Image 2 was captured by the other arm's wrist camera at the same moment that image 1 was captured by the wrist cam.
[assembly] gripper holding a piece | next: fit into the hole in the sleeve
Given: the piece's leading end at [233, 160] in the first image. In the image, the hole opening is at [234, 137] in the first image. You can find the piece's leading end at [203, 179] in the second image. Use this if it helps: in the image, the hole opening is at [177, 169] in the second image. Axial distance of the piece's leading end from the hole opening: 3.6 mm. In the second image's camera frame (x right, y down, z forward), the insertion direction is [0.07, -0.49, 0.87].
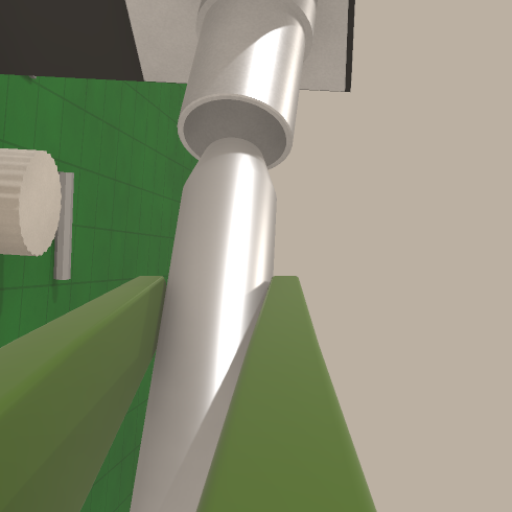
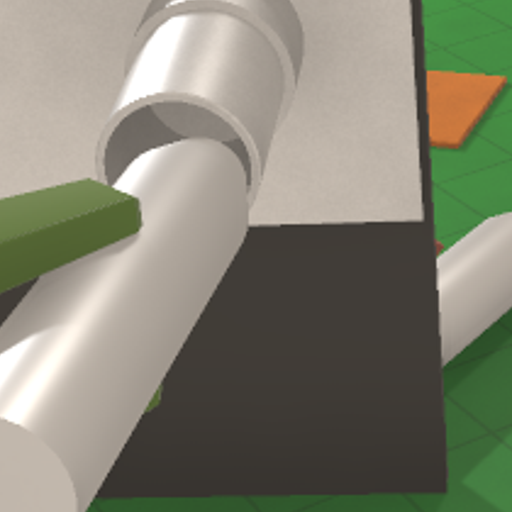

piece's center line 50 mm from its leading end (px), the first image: [217, 318]
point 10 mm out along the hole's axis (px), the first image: [229, 166]
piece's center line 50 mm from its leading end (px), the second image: [118, 303]
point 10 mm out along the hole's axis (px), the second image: [168, 195]
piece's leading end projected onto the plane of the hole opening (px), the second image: [206, 170]
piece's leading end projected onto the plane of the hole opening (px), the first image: [235, 150]

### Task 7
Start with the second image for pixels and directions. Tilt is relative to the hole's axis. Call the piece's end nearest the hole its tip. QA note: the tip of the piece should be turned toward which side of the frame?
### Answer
Left

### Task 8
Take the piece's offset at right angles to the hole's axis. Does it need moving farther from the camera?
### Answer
Yes.

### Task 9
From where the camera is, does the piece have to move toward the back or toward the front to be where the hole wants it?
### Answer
back

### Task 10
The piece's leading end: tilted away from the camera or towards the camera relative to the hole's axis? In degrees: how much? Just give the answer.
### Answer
away, 2°

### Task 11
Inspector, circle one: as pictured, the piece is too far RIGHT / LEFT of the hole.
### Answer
Right

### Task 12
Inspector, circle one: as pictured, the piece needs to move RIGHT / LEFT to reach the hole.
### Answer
Left

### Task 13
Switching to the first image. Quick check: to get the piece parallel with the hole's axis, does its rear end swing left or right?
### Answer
left

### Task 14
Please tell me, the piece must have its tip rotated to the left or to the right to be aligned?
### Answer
To the right.

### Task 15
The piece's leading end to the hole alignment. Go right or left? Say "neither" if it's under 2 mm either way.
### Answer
neither

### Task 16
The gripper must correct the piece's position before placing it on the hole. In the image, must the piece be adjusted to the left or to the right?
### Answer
To the left

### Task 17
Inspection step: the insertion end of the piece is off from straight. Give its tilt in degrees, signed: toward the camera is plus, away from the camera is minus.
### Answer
-7°
